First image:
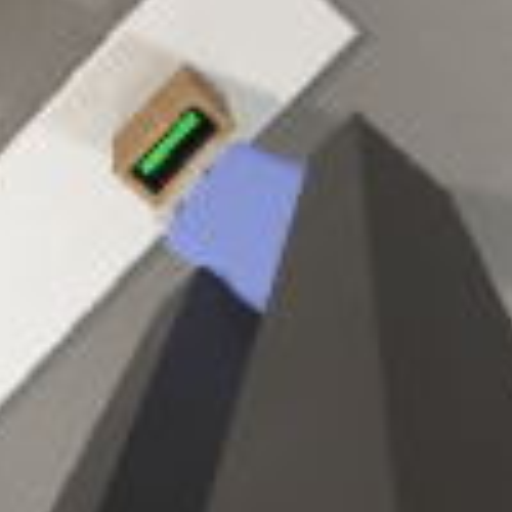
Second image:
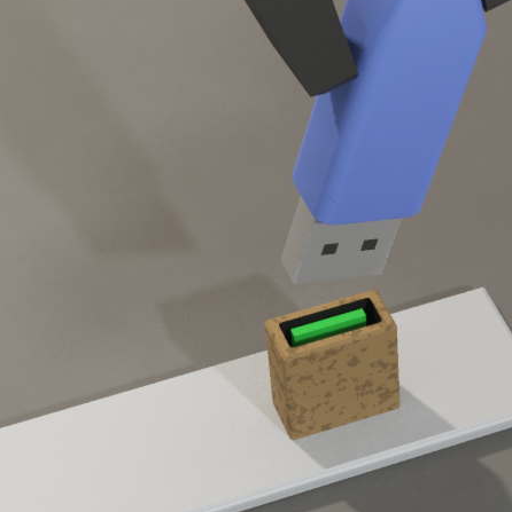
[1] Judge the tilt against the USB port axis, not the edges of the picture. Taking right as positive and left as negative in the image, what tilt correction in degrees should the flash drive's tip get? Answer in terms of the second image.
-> 17°
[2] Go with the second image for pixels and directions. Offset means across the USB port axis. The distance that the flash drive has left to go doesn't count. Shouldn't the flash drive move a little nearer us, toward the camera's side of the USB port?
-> No
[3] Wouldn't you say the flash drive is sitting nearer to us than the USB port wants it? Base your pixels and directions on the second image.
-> Yes
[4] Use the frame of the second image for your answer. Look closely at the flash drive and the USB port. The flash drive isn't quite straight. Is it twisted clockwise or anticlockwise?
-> anticlockwise
